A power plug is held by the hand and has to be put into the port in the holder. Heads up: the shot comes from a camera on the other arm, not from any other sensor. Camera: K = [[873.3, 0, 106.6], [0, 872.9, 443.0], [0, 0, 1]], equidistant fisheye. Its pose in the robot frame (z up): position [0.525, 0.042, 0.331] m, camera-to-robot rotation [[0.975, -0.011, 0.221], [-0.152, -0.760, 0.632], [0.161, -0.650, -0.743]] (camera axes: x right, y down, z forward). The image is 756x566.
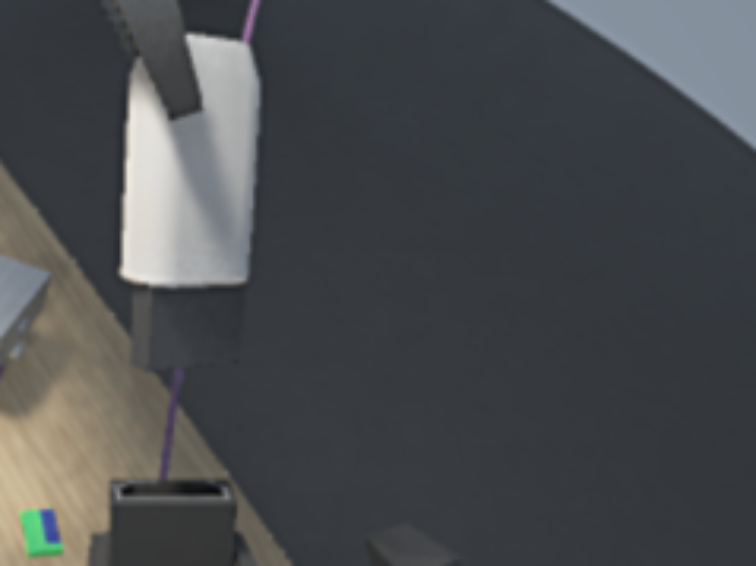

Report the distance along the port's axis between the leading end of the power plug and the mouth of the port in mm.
23.5 mm

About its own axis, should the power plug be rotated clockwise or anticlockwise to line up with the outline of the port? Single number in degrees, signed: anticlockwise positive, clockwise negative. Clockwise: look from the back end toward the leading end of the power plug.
-30

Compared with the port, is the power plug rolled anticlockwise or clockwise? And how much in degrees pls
30° anticlockwise

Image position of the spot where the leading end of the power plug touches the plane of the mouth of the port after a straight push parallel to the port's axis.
(176, 501)

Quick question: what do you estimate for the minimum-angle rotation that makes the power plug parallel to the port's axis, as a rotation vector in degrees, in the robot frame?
[-3, -2, 1]

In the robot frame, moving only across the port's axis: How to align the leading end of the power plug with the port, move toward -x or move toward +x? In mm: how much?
0.7 mm +x

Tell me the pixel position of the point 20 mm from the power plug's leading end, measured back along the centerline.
(188, 233)

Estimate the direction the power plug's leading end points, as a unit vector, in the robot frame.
[0.03, -0.49, -0.87]

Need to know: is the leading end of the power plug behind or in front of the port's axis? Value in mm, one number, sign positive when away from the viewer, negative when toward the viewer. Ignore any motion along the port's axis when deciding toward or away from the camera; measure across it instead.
-5.6

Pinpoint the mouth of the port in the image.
(171, 489)

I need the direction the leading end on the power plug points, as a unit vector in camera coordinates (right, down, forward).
[-0.04, 0.94, 0.34]

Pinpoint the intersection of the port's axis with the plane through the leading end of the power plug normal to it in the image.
(174, 353)

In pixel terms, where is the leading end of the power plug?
(180, 360)

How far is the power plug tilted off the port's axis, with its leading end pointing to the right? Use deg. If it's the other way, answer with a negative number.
-2

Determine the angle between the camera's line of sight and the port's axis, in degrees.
69

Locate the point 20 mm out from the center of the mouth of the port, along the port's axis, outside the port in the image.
(174, 374)

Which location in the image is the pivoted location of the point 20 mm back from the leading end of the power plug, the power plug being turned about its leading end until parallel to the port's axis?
(182, 232)
